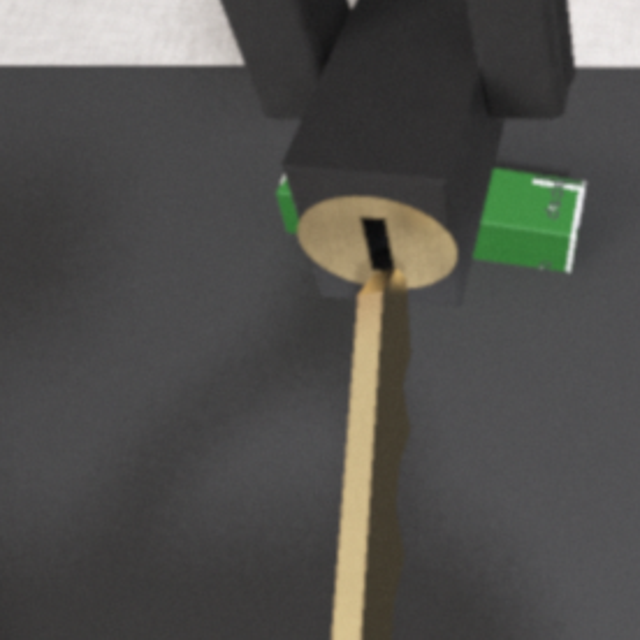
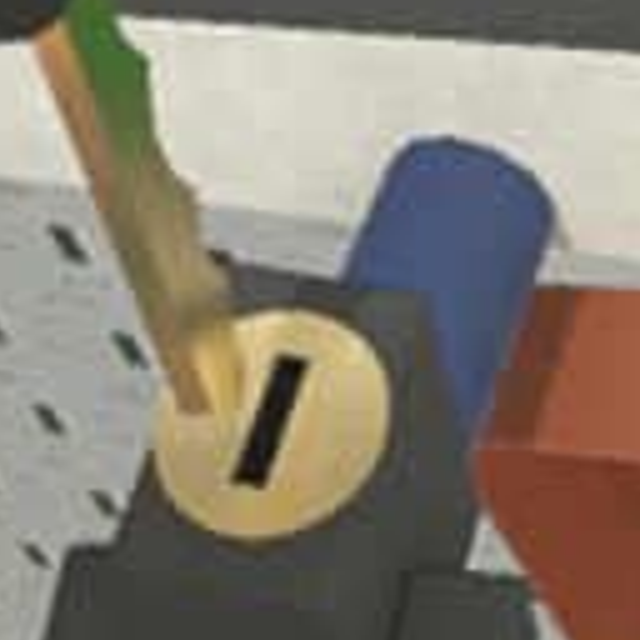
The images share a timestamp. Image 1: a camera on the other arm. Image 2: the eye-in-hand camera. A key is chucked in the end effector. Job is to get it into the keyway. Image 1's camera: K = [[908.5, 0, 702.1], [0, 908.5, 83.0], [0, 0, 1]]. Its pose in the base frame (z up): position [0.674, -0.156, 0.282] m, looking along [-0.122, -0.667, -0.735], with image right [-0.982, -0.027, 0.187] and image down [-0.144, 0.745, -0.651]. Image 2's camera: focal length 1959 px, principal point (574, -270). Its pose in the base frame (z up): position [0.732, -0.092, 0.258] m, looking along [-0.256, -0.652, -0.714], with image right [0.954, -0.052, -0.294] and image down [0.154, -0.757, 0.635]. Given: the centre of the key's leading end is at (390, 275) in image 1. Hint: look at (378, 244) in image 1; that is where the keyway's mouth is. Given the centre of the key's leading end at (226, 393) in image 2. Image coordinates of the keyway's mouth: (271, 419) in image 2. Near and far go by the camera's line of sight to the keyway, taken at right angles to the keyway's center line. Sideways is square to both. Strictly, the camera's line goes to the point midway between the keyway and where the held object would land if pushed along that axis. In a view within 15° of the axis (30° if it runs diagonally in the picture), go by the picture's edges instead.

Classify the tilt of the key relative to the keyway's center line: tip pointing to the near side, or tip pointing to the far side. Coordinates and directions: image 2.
near side
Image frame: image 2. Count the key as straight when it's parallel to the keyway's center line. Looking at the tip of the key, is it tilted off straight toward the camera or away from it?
Toward
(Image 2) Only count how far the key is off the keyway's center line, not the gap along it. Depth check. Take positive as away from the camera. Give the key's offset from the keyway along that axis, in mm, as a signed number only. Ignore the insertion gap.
+1.0
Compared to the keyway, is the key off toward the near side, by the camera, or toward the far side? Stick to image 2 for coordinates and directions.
Toward the far side, 1.0 mm.
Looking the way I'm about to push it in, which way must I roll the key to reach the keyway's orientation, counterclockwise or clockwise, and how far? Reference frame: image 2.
Clockwise, 13°.
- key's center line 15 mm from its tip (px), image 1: (380, 453)
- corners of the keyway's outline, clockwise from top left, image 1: (359, 215), (385, 218), (396, 272), (371, 270)
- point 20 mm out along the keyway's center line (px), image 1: (307, 462)
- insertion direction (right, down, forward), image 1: [0.01, -0.70, 0.71]
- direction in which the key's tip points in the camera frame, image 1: [-0.12, -0.84, 0.52]
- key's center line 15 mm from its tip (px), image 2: (154, 205)
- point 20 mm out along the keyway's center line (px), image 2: (203, 244)
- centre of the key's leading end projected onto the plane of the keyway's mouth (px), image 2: (237, 420)
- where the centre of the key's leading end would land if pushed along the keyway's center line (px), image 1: (400, 244)
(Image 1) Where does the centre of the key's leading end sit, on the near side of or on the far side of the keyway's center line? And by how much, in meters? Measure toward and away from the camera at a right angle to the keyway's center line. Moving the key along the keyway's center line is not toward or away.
0.0009 m to the near side
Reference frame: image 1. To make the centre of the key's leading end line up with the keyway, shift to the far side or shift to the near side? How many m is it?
0.0009 m to the far side
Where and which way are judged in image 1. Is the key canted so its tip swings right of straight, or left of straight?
Left
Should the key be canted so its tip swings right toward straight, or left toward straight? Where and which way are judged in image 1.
Right
